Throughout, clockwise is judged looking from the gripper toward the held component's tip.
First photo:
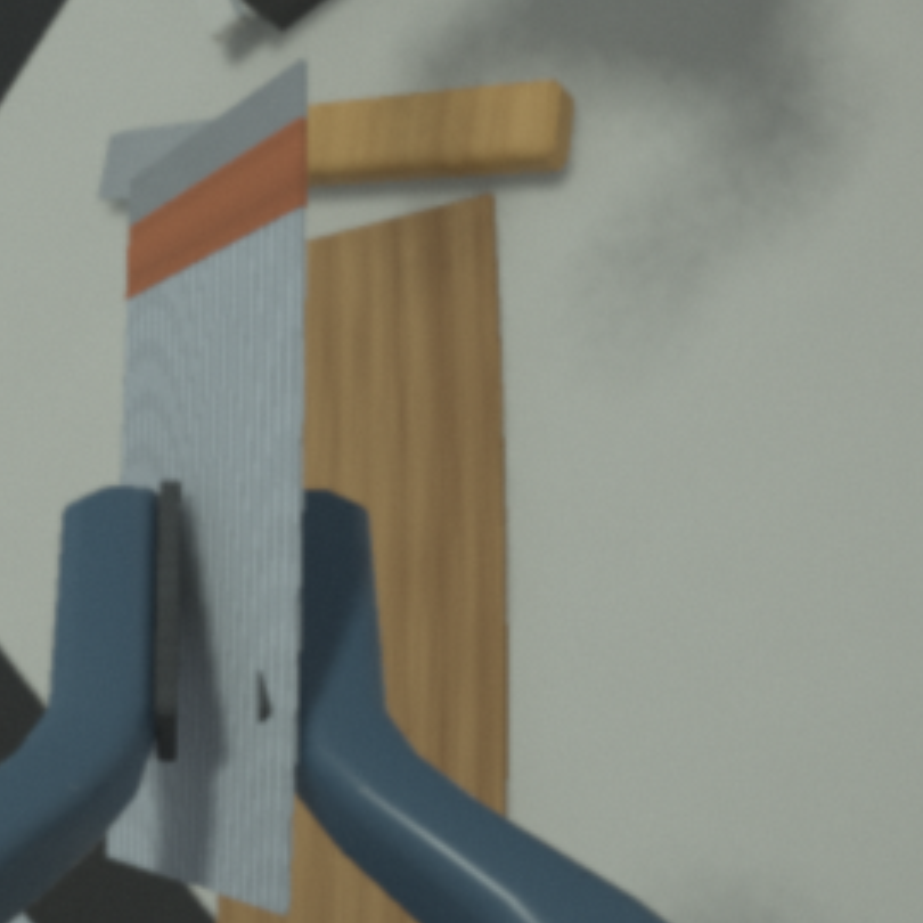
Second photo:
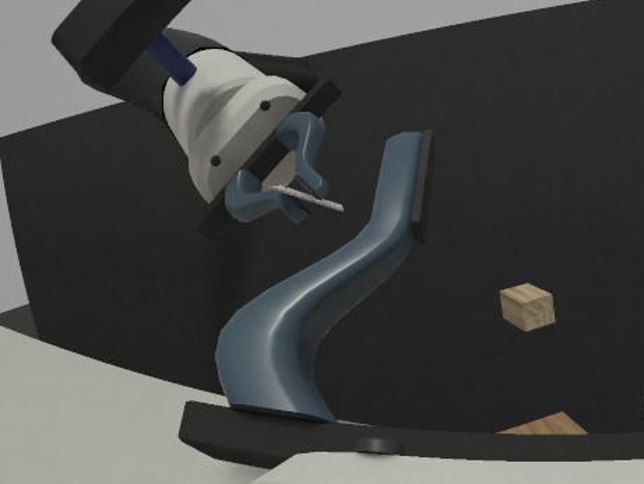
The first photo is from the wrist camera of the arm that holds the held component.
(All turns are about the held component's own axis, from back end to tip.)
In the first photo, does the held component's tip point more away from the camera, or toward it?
Away

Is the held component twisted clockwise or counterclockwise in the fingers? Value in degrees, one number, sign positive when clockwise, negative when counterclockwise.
+24

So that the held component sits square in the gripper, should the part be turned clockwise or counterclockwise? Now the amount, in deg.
Counterclockwise, 24 degrees
